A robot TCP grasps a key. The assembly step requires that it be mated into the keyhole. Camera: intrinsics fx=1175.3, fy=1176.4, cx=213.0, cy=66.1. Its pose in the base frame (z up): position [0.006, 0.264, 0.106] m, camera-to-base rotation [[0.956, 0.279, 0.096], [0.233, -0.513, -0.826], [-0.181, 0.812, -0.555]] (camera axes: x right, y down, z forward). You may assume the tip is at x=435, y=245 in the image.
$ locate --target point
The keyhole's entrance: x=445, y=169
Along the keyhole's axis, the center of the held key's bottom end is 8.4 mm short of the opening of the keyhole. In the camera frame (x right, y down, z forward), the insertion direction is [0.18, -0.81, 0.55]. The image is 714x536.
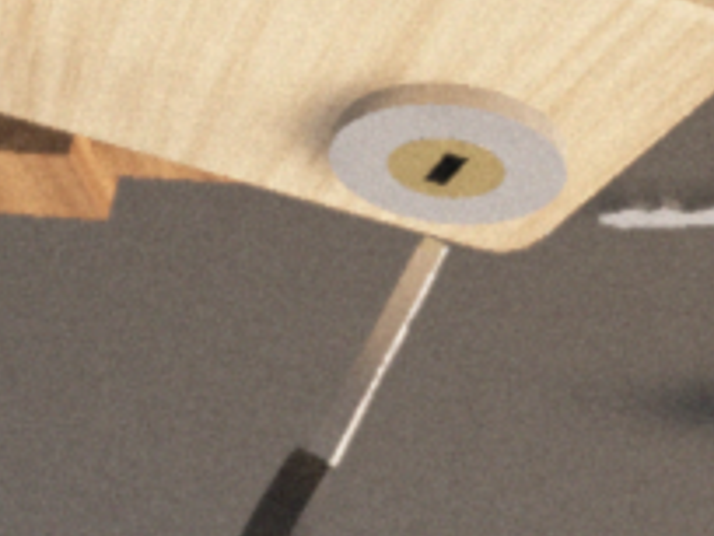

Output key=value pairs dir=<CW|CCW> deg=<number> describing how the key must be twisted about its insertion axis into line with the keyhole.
dir=CW deg=14
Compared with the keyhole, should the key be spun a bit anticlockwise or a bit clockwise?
clockwise
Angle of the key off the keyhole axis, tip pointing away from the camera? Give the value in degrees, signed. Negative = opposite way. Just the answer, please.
7
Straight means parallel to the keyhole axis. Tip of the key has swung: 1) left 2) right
2
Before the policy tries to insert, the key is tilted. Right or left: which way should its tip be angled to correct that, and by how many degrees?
Left, 19 degrees
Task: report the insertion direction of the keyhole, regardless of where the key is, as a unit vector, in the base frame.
[0.00, 0.00, -1.00]
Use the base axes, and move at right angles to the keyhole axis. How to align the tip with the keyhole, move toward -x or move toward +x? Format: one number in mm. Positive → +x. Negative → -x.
0.0
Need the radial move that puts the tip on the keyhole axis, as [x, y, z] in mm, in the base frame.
[0.0, 1.1, 0.0]
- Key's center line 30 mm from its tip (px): x=296, y=504
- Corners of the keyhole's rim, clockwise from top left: x=446, y=151, x=470, y=158, x=444, y=186, x=421, y=179
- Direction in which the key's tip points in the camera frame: [0.50, -0.67, 0.55]
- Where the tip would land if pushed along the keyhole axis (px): x=441, y=173
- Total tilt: 20°
